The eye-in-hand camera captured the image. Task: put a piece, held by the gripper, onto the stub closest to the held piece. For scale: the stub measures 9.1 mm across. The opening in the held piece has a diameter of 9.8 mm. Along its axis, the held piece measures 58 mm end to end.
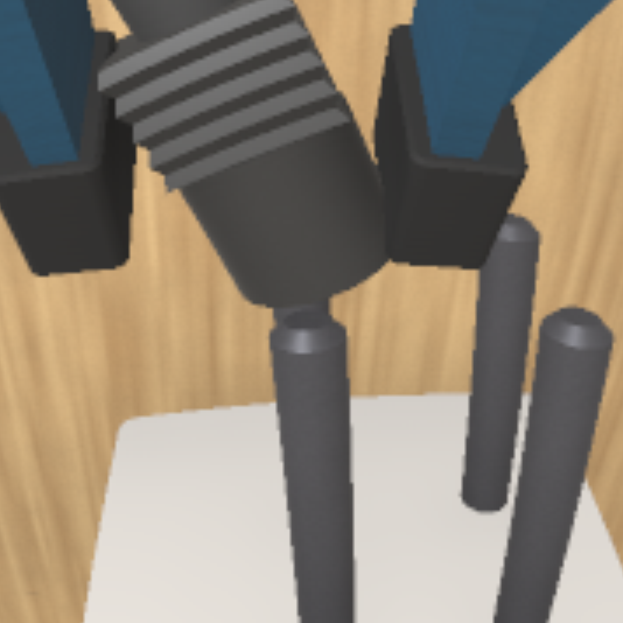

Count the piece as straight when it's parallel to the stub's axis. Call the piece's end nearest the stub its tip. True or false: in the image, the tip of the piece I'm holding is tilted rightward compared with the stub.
True
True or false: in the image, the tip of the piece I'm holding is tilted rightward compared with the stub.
True
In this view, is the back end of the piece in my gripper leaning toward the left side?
Yes
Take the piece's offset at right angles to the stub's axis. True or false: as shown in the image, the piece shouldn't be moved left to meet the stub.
False
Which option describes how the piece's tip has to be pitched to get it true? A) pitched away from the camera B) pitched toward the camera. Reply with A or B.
B
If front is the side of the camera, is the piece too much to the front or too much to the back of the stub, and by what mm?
Too much to the back, 4.0 mm.
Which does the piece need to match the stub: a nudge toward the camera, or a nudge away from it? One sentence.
It needs a nudge toward the camera.
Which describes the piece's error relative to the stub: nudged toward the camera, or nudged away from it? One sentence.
It's nudged away from the camera.
